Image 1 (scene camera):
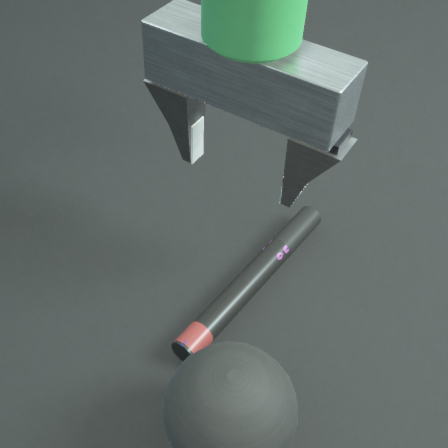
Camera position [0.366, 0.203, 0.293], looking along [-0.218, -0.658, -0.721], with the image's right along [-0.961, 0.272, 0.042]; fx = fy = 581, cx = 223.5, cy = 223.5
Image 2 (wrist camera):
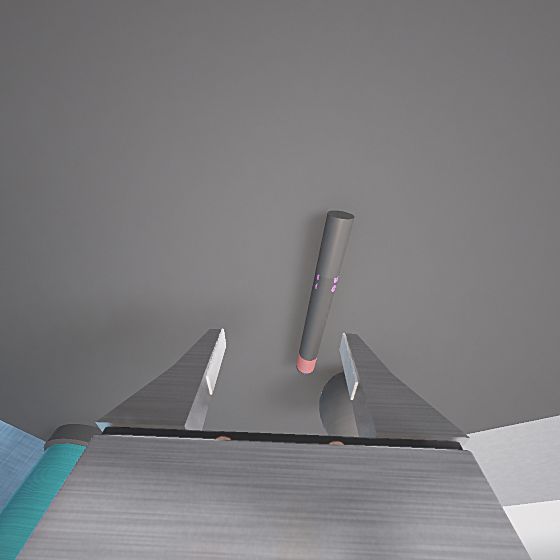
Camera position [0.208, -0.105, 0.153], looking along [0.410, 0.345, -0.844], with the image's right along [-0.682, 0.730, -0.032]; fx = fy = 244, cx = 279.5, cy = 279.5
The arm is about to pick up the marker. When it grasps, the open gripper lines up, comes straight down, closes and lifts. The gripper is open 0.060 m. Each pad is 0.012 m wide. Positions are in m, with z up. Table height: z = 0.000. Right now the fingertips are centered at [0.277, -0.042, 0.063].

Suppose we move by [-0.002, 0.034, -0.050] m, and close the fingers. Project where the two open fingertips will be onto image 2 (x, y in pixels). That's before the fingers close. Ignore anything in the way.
[278, 309] and [360, 312]

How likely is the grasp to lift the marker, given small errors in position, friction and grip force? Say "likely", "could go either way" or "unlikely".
could go either way

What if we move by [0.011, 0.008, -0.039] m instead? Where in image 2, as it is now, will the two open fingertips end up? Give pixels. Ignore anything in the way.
[238, 309] and [326, 312]

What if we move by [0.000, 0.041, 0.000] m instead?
[283, 373] and [387, 377]

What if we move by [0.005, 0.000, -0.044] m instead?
[235, 293] and [323, 296]

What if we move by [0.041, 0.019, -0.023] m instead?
[219, 357] and [305, 360]

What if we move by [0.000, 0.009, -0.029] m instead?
[247, 310] and [342, 314]

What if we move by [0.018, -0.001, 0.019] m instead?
[193, 384] and [318, 389]

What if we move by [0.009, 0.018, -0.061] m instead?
[254, 297] and [332, 299]
